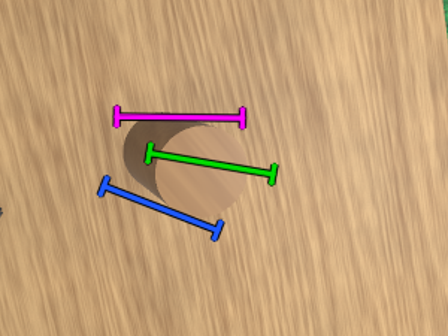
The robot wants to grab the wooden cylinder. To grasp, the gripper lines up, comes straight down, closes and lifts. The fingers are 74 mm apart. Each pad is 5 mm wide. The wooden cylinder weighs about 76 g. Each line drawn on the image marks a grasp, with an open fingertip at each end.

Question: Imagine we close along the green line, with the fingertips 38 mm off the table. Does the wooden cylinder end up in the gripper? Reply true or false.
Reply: false
